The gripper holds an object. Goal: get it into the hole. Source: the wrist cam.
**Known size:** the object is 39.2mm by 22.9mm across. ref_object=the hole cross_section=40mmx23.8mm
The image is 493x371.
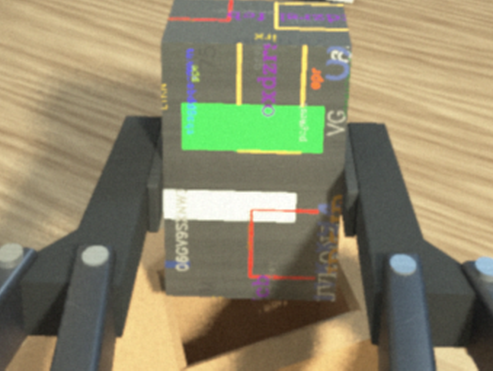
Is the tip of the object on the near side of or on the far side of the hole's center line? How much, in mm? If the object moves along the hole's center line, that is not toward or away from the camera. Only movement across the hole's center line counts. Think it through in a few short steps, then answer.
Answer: Tip at [251, 262], hole at [255, 289]
Gap along the axis ≈ 5.0 mm
Pushed straight in, it lands at [253, 276]
Its miss has a component of 13.6 px to the far side
Scale that way ≈ 3.52 px/mm
Offset = 13.6 / 3.52 = 3.9 mm
=> Far side, 3.9 mm
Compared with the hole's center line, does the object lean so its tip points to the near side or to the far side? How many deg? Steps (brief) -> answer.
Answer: If it were straight, the object would be seen about 39° from end-on
It's seen about 48° from end-on
Its top leans 48 - 39 = 9° to the far side, so its tip points to the near side
=> Near side, 9°
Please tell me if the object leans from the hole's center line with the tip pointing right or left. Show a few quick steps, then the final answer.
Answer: Tip at [251, 262]
50 mm back along its center line: [256, 81]
If it were straight, that would be at [234, 104]
The difference has a component of 24.6 px right
At about 4.55 px/mm, that's 24.6 / 4.55 = 5.4 mm
Its top leans asin(5.4 / 50) = 6° that way, so its tip points left
=> Left
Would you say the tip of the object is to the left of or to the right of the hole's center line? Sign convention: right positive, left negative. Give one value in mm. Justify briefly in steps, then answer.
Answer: Tip at [251, 262], hole at [255, 289]
Gap along the axis ≈ 5.0 mm
Pushed straight in, it lands at [253, 276]
Its miss has a component of 1.2 px left
Scale that way ≈ 4.07 px/mm
Offset = 1.2 / 4.07 = 0.3 mm
=> -0.3
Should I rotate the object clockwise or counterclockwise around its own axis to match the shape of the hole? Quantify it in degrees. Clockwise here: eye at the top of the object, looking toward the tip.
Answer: Counterclockwise, 18°
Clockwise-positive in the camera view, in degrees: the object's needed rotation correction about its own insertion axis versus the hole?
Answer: -18°
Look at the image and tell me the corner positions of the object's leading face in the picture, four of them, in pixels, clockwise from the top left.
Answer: [177, 228], [328, 233], [335, 301], [165, 296]
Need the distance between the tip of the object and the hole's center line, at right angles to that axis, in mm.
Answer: 3.9 mm
